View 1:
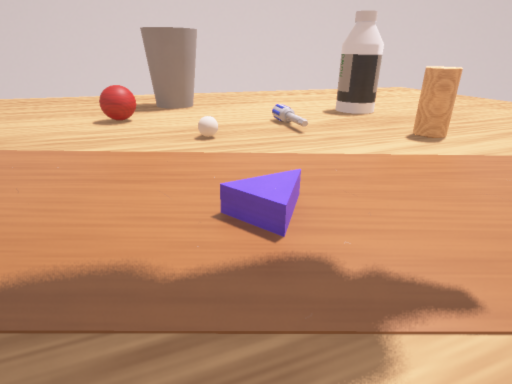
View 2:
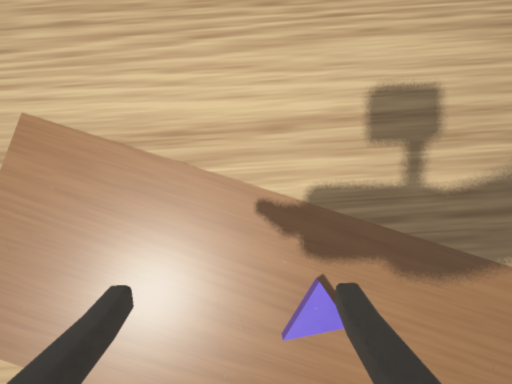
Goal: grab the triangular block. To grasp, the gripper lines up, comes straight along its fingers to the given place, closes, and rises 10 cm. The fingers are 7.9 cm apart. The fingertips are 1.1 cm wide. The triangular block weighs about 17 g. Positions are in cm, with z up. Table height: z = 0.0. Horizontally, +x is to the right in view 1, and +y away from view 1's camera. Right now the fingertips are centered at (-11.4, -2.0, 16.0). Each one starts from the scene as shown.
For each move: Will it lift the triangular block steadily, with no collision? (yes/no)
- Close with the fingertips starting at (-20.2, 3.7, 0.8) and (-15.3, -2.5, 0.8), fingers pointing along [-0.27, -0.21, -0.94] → yes
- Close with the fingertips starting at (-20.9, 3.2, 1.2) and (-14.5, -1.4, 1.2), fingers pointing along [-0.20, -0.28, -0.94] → yes
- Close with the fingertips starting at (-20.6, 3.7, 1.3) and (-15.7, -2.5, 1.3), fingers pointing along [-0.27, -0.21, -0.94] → yes
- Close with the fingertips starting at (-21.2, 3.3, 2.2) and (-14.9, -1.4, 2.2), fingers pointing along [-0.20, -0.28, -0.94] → no
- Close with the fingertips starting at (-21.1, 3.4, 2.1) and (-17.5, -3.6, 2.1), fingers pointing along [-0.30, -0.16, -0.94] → no
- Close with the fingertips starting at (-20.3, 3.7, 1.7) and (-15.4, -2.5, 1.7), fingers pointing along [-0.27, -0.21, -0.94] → no
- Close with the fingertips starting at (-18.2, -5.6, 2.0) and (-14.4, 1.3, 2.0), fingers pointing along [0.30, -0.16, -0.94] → no
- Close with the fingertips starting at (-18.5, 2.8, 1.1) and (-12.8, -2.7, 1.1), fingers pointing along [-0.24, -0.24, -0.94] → yes
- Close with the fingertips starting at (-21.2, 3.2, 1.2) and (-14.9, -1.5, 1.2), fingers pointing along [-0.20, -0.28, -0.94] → yes
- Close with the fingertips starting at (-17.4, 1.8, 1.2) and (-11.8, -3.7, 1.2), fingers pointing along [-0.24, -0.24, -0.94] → no
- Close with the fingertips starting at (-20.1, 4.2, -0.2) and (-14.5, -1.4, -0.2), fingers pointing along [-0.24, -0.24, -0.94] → no
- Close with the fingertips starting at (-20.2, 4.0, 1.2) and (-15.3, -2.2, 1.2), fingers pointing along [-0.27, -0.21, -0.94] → yes
